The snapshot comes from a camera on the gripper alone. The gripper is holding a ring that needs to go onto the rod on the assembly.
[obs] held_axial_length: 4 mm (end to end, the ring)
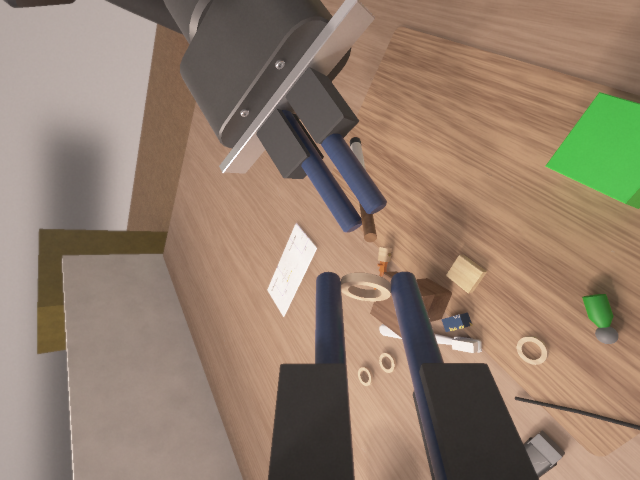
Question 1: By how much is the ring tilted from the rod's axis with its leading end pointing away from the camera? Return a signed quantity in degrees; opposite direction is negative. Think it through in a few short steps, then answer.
Leading end at x=365, y=283
10 mm back along its center line: x=363, y=303
If it were straight, that would be at x=368, y=301
The difference has a component of 3.4 px farther from the camera
At about 1.35 px/mm, that's 3.4 / 1.35 = 2.5 mm
Its tail end leans asin(2.5 / 10) = 14° that way, so its leading end points closer to the camera
=> -14
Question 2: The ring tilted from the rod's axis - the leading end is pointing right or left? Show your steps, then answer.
Leading end at x=365, y=283
10 mm back along its center line: x=363, y=303
If it were straight, that would be at x=368, y=301
The difference has a component of 5.4 px left
At about 2.29 px/mm, that's 5.4 / 2.29 = 2.4 mm
Its tail end leans asin(2.4 / 10) = 14° that way, so its leading end points right
=> Right
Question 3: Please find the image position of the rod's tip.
x=370, y=237
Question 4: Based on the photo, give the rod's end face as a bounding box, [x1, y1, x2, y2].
[364, 233, 377, 242]
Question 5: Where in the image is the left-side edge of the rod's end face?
x=364, y=238
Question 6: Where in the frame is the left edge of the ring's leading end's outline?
x=341, y=280
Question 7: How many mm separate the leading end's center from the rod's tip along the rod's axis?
28.0 mm
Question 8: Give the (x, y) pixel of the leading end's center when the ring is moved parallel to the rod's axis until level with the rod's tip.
x=360, y=240
